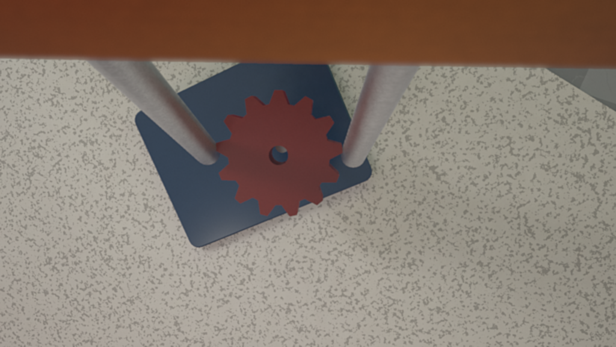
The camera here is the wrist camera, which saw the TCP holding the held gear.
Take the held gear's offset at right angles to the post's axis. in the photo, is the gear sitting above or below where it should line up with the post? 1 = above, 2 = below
2

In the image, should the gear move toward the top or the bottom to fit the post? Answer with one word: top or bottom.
top

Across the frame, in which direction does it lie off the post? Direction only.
right

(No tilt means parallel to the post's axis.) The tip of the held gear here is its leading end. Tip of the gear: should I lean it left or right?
Right.
